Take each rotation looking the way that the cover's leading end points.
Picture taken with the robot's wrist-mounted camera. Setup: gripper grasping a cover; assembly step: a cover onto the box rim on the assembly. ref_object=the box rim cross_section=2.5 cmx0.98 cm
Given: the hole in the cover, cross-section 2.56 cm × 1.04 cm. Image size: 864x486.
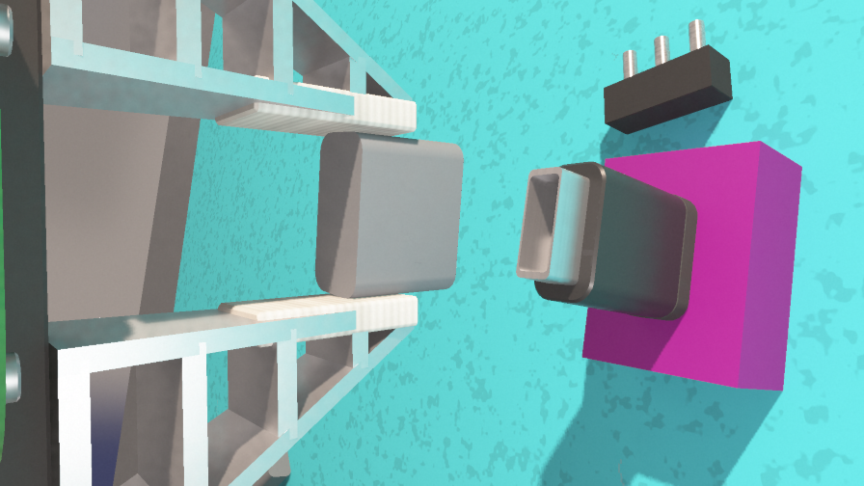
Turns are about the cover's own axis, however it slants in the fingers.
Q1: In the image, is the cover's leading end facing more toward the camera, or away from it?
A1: away
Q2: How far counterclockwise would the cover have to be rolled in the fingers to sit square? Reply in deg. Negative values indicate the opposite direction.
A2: 6
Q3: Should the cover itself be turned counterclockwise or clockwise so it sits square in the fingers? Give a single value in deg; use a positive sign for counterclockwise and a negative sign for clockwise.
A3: 6
